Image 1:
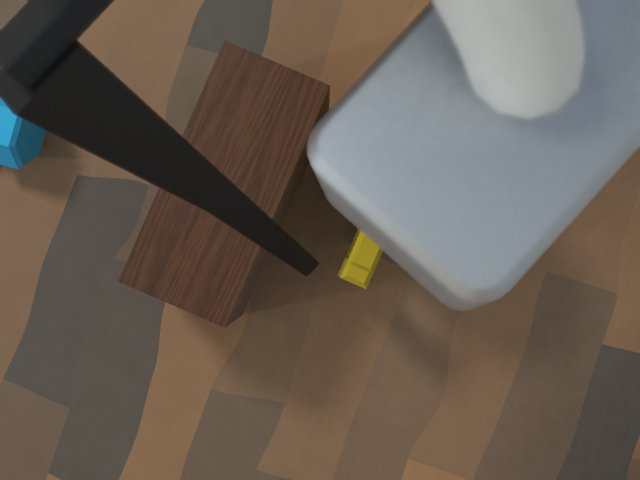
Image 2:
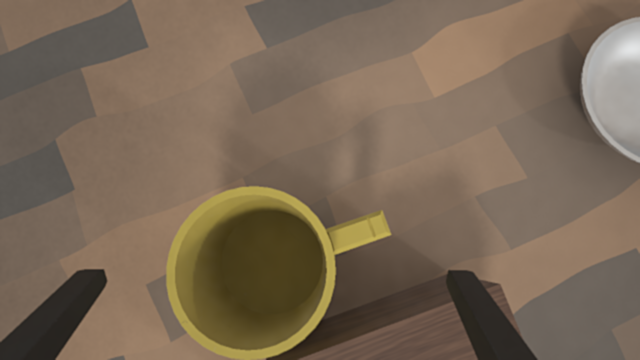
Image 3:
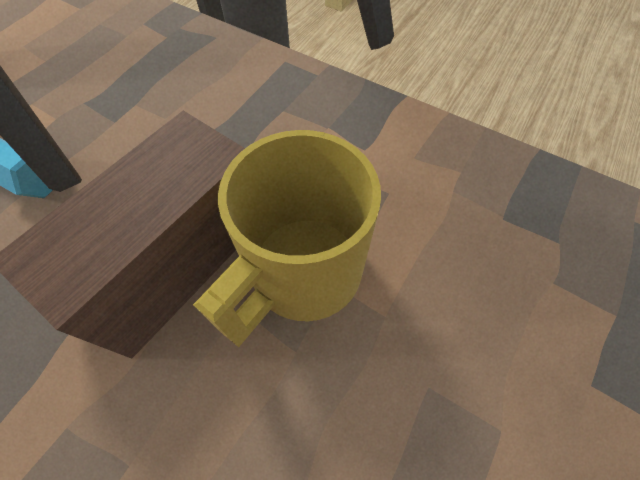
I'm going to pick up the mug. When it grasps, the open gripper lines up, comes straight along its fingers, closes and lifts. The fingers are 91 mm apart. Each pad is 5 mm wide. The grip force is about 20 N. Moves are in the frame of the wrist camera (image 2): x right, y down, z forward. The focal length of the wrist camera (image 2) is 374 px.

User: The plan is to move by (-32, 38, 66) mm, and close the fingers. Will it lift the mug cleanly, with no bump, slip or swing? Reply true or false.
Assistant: false

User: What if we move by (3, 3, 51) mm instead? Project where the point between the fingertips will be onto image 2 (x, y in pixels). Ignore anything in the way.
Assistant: (300, 252)

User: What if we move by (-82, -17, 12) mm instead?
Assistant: (10, 209)

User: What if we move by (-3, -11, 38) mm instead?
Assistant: (281, 219)

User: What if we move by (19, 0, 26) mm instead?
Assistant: (343, 256)

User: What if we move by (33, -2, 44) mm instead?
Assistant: (375, 242)

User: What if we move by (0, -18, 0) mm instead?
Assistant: (277, 209)
